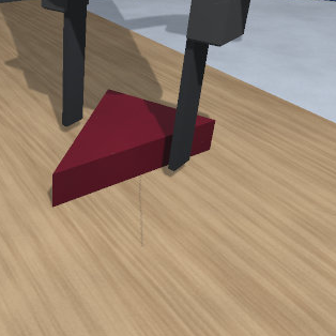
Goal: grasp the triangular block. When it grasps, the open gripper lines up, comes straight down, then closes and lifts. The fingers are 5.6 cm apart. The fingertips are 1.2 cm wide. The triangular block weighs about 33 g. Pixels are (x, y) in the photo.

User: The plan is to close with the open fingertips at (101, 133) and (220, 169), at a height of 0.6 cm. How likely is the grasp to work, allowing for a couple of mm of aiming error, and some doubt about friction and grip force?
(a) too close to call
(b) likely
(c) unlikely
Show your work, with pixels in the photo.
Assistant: Way in: a finger hits the triangular block at (107, 111).
Answer: c
